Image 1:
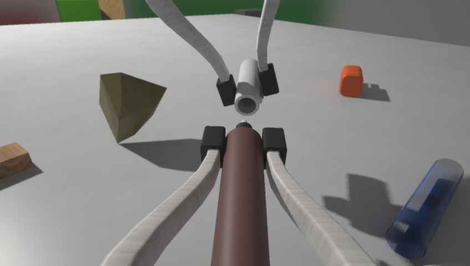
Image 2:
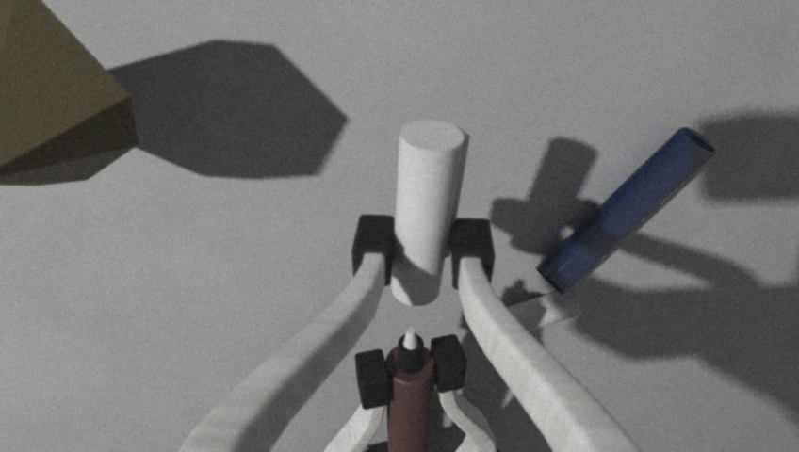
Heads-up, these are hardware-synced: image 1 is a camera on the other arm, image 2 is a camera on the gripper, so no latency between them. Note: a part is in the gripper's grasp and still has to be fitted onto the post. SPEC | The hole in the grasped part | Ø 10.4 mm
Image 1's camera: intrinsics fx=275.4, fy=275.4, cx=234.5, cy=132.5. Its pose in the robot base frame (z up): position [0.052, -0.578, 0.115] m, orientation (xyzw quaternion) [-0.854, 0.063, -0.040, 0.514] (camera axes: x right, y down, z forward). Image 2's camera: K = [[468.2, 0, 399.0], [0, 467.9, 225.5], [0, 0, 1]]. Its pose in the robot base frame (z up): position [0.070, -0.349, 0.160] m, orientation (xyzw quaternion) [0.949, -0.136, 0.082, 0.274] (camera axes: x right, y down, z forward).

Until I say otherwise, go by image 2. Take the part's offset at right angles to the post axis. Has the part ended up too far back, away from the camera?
Yes
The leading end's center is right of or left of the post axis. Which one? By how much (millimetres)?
Right, 1.0 mm
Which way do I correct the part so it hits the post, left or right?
left
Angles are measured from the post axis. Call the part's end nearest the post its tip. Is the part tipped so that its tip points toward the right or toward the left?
Its tip points toward the left.
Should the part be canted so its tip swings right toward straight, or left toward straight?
Right
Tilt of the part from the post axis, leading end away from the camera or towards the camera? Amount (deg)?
Away, 1.4 degrees
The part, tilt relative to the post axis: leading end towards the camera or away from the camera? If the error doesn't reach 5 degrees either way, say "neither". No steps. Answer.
neither
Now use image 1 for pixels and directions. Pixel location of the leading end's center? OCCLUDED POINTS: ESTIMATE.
(246,105)
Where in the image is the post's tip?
(244,121)
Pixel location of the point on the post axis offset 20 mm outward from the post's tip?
(244,102)
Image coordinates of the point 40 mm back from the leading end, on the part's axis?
(249,74)
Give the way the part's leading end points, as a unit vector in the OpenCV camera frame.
[-0.08, 0.61, -0.79]
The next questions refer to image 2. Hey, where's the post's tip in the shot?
(411,330)
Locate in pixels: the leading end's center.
(415,288)
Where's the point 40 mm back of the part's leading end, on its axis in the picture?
(427,172)
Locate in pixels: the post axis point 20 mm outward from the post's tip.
(412,285)
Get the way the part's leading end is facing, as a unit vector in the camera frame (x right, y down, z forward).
[-0.05, 0.77, 0.64]
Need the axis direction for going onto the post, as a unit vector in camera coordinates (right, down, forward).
[0.00, 0.78, 0.62]
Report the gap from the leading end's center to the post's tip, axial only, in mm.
17.8 mm
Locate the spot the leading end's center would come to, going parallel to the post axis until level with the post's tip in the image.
(414,328)
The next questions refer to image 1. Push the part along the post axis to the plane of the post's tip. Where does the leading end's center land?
(246,123)
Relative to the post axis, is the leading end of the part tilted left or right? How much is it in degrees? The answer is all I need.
Left, 2.5 degrees
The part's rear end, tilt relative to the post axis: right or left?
Right
